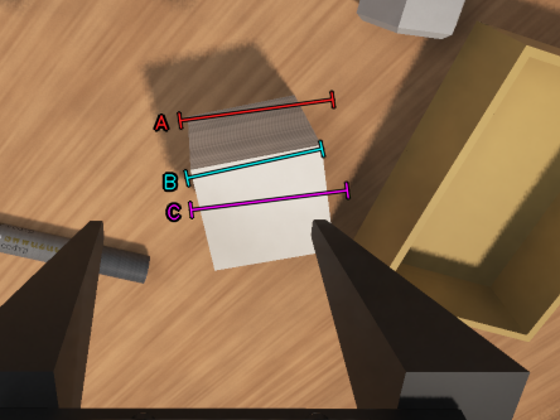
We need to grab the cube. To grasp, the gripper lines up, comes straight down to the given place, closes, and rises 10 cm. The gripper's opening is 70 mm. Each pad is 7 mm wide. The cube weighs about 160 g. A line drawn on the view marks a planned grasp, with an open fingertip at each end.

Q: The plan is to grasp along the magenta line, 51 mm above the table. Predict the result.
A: It's held firmly, and lifts cleanly.
